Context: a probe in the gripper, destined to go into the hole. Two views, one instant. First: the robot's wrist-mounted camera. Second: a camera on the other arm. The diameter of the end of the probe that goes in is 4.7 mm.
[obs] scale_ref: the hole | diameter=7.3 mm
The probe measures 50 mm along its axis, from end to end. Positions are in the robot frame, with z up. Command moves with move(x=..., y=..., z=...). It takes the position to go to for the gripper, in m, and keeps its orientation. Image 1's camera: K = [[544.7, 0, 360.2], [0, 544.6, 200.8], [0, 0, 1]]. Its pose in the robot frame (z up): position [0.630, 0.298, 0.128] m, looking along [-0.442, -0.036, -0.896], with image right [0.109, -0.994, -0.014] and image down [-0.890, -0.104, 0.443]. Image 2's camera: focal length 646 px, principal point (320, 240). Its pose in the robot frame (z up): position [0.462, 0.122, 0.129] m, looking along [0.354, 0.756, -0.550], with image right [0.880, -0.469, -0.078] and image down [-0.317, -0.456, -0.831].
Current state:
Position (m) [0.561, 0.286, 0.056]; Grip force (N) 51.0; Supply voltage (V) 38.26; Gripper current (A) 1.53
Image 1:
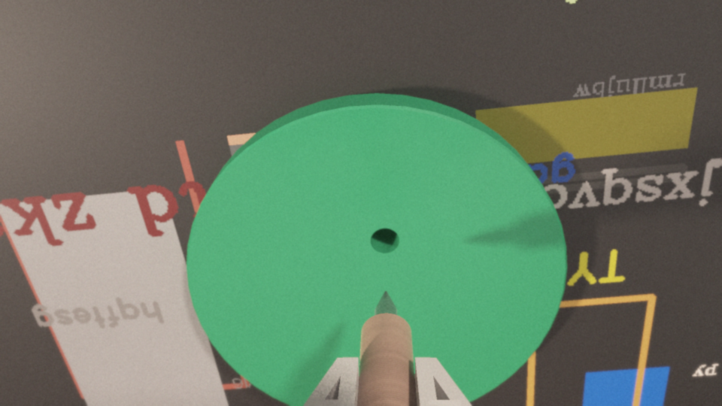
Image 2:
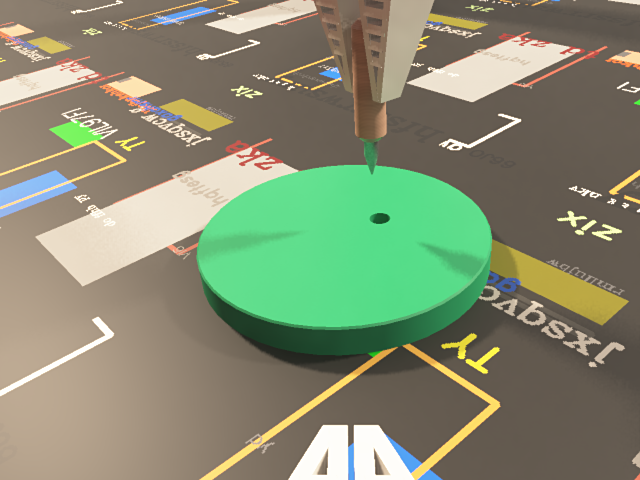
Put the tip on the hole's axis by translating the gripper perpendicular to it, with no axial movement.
move(x=0.564, y=0.286, z=0.056)

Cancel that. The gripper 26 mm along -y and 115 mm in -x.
move(x=0.446, y=0.260, z=0.056)
